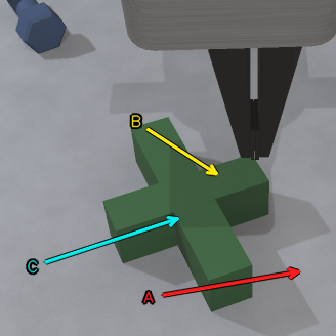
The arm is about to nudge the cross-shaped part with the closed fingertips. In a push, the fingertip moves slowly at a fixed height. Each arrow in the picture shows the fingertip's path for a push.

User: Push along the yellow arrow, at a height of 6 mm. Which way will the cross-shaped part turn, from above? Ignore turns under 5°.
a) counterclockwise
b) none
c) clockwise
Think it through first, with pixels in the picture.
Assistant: The push goes from (147, 129) to (216, 173).
In the picture, it goes mostly right.
The center of mass is at (188, 207). Projected to the push's height, it's at (189, 216).
The push's line passes above the center of mass.
Pushing right, above the center of mass, turns it clockwise.
Answer: c
